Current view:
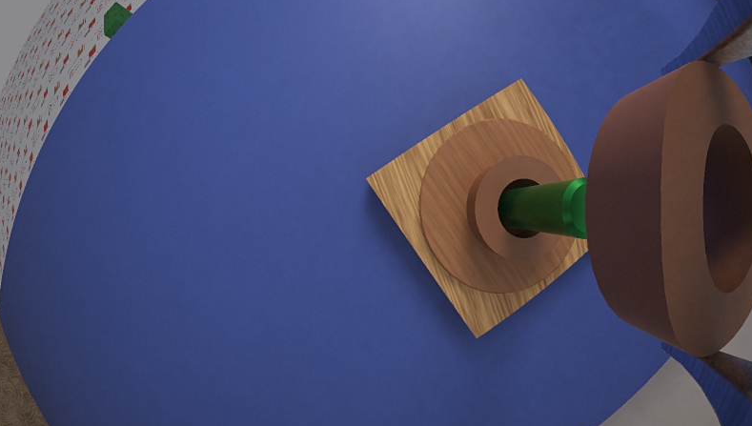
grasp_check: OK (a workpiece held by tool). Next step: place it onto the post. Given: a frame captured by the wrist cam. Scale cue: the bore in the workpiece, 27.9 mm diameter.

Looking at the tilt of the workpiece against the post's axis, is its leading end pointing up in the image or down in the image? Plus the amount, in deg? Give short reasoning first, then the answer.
Leading end at (670, 208)
10 mm back along its center line: (707, 208)
If it were straight, that would be at (707, 209)
The difference has a component of 0.2 px up in the image
At about 5.57 px/mm, that's 0.2 / 5.57 = 0.0 mm
Its rear end leans asin(0.0 / 10) = 0° that way
Answer: 0°
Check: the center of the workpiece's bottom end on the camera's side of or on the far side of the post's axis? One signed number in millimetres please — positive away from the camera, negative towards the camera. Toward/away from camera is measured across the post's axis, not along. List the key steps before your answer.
Leading end at (670, 208), post at (589, 208)
Gap along the axis ≈ 35.8 mm
Pushed straight on, it lands at (581, 208)
Its miss has a component of 8.3 px towards the camera
Scale that way ≈ 2.46 px/mm
Offset = 8.3 / 2.46 = 3.4 mm
Answer: -3.4
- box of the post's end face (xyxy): [570, 183, 607, 233]
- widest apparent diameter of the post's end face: 50 px
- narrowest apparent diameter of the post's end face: 37 px
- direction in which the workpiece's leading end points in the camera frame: [0.00, 0.00, 1.00]
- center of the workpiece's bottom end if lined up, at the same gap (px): (679, 208)
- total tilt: 0°
